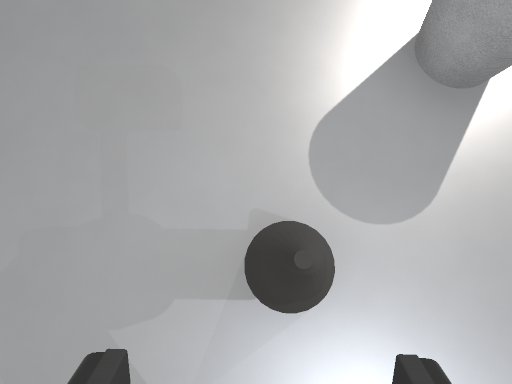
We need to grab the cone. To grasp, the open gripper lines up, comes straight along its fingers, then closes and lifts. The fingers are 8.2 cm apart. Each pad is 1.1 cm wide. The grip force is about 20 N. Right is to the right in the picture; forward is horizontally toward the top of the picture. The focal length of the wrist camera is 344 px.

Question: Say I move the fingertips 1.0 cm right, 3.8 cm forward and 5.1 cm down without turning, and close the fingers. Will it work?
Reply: Yes
